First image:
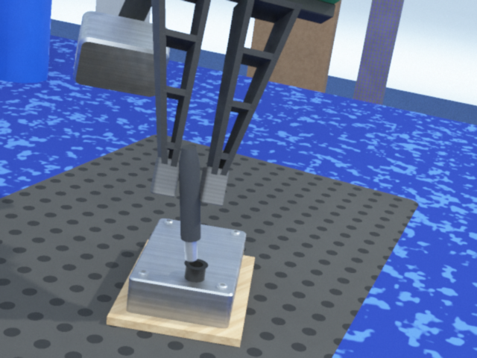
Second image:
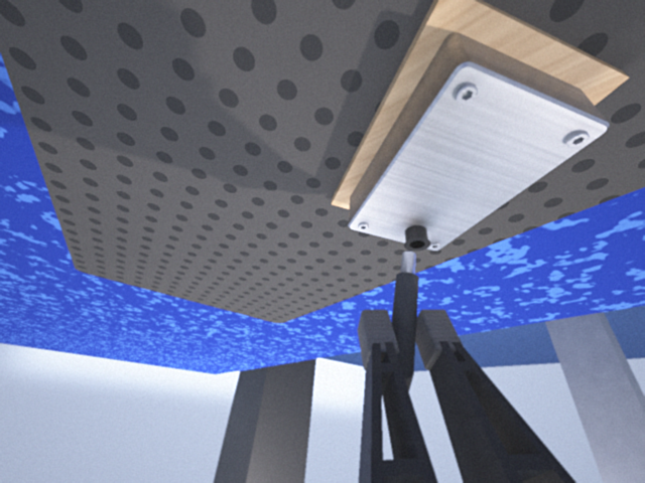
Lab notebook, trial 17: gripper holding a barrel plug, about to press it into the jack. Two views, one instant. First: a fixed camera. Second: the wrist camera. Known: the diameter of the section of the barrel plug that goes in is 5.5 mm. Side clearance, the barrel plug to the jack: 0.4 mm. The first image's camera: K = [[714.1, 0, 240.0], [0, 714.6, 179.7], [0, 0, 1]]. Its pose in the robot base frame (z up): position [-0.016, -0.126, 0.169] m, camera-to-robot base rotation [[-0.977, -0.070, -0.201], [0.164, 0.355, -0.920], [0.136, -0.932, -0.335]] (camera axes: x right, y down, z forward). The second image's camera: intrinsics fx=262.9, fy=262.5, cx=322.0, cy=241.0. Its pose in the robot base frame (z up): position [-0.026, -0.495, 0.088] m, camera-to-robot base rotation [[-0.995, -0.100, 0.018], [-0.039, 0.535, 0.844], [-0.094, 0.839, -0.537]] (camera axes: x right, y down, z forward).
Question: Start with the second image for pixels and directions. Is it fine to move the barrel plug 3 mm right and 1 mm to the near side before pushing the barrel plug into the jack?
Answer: Not yet. Swing the barrel plug's back end 8° right, pivoting on its tip. Then make that move, and push it straight in.
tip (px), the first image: [191, 259]
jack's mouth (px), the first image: [196, 264]
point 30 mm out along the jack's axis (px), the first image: [204, 201]
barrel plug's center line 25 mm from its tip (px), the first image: [190, 207]
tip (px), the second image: [409, 253]
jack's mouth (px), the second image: [417, 244]
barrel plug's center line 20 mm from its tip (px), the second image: [405, 298]
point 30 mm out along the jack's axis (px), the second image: [425, 316]
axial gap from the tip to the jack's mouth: 3 mm
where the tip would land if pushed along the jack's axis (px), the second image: [408, 246]
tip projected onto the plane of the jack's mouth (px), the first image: [190, 266]

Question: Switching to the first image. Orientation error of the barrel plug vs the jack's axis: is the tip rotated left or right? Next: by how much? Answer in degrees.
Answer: right, 7°
